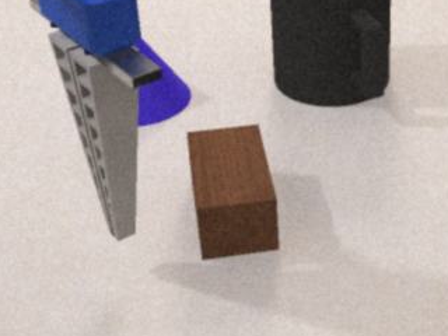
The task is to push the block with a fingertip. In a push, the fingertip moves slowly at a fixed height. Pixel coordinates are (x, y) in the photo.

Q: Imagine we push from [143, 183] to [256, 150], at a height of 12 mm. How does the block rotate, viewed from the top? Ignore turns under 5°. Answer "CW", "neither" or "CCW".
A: CW
